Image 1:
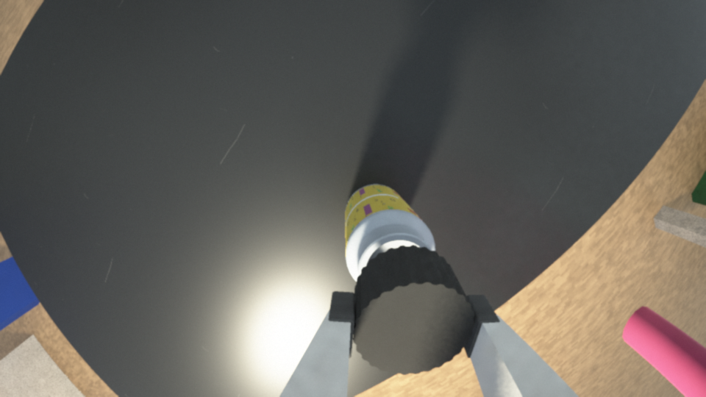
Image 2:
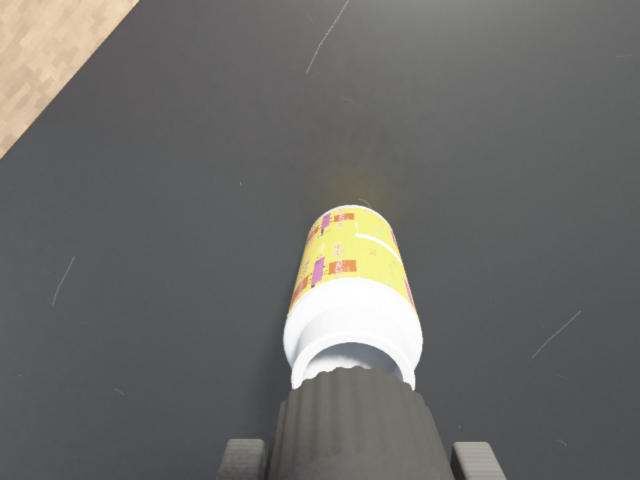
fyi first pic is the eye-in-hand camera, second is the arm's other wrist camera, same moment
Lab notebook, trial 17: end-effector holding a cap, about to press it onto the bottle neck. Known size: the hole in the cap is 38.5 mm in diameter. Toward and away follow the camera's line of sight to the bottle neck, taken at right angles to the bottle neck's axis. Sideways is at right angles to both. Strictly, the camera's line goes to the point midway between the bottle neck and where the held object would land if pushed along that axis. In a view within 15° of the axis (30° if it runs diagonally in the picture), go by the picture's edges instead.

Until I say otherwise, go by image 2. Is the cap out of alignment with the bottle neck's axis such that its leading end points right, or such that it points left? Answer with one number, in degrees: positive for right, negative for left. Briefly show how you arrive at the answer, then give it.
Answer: Leading end at (353, 436)
10 mm back along its center line: (355, 467)
If it were straight, that would be at (353, 469)
The difference has a component of 2.1 px right
At about 4.22 px/mm, that's 2.1 / 4.22 = 0.5 mm
Its rear end leans asin(0.5 / 10) = 3° that way, so its leading end points left
So: -3
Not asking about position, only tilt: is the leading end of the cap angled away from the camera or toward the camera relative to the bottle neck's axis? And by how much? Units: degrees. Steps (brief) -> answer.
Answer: If it were straight, the cap would be seen about 46° from end-on
It's seen about 41° from end-on
Its rear end leans 46 - 41 = 5° toward the camera, so its leading end points away from the camera
So: away, 5°
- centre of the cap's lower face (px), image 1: (405, 290)
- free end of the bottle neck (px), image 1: (397, 271)
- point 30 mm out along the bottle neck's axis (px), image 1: (410, 303)
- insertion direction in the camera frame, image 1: [-0.03, -0.20, 0.98]
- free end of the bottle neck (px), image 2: (352, 384)
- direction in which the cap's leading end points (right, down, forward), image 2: [0.02, -0.28, 0.96]
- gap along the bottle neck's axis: 19.8 mm
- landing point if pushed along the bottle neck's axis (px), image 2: (352, 384)
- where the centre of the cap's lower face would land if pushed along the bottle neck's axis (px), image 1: (397, 271)
